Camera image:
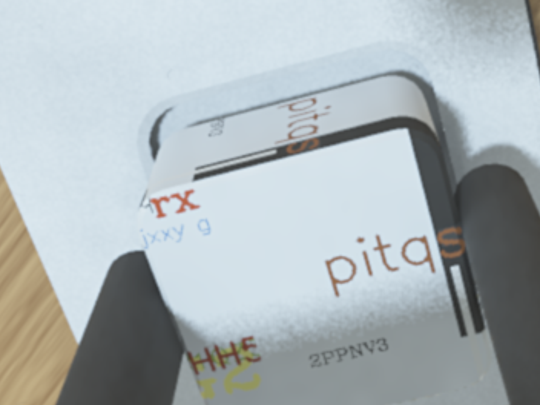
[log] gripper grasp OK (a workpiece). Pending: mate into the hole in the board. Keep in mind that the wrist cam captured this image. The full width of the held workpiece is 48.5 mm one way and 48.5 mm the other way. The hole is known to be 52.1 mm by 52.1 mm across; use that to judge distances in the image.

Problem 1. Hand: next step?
Shift the workpiece 1.8 mm nearer to the camera. Then guide it straight in.
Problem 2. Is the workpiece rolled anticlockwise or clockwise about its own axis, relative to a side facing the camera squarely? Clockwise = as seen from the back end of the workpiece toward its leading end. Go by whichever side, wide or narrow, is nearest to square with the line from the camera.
Anticlockwise
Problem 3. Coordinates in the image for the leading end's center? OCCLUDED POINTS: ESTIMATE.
(317, 220)
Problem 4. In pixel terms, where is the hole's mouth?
(316, 208)
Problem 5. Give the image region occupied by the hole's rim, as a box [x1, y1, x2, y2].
[135, 41, 483, 355]
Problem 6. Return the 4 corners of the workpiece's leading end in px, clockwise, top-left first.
(155, 139), (412, 72), (468, 296), (233, 352)
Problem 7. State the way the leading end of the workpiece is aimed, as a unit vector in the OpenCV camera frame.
[-0.02, -0.38, 0.93]
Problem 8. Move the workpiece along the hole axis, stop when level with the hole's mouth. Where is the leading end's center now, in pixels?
(317, 217)
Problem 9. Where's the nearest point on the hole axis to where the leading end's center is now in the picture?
(316, 212)
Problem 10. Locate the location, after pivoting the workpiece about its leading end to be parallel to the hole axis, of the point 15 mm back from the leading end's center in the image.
(319, 261)
